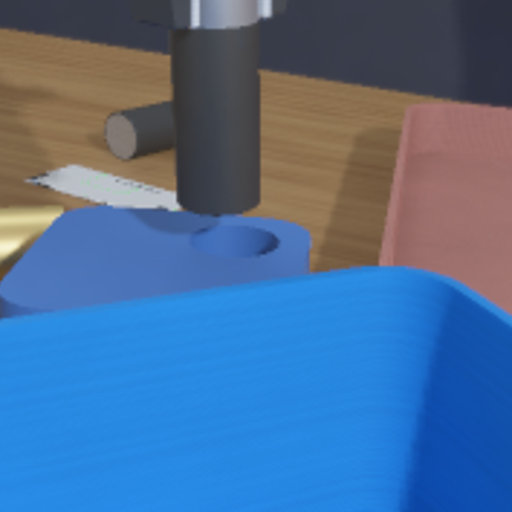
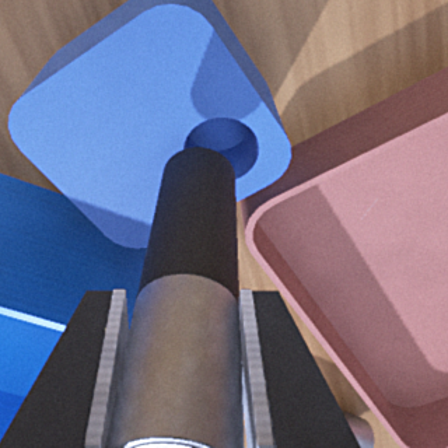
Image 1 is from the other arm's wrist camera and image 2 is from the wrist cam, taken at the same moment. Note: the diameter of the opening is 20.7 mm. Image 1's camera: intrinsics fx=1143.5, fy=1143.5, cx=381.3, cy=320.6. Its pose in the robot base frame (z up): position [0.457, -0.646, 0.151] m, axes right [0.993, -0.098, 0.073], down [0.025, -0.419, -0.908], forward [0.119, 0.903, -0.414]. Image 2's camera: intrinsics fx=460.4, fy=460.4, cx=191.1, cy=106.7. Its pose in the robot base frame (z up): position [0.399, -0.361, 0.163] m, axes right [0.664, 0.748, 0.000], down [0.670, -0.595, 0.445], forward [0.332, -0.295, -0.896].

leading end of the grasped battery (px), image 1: (219, 201)
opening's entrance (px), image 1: (234, 240)
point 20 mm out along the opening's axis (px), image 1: (236, 156)
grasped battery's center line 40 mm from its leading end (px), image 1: (213, 18)
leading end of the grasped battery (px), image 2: (198, 177)
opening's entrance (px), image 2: (221, 151)
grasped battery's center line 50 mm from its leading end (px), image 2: (182, 367)
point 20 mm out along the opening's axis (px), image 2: (226, 196)
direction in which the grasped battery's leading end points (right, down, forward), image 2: [0.07, -0.45, 0.89]
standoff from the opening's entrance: 11.1 mm
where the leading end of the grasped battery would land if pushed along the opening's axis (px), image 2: (198, 153)
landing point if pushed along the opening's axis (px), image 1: (218, 248)
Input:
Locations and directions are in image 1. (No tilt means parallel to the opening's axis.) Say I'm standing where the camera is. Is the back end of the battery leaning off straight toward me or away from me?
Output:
Toward
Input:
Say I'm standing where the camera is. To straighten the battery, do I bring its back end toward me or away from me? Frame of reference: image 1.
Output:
Away
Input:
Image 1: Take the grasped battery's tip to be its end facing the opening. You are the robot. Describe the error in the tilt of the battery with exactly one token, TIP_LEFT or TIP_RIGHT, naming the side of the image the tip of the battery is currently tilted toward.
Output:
TIP_RIGHT
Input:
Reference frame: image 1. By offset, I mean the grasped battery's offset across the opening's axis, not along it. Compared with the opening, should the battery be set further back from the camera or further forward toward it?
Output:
Further back
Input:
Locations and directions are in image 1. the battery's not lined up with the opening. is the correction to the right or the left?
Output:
to the right
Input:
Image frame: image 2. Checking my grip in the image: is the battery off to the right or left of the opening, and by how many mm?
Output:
Left, 6.2 mm
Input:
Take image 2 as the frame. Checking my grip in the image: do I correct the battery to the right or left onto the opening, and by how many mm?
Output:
Right, 6.2 mm
